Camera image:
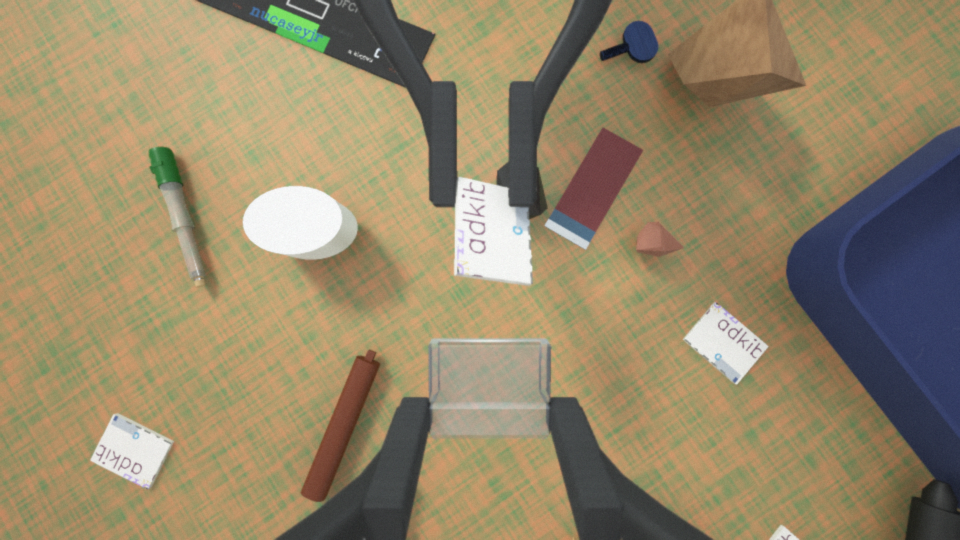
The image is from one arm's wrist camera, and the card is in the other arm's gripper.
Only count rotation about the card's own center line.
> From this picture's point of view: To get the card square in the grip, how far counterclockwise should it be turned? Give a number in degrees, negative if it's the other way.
22

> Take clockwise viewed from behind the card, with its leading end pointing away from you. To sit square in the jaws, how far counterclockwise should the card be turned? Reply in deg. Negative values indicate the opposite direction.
-22

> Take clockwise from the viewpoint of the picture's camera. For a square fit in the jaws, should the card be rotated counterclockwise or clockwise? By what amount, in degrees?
22° counterclockwise
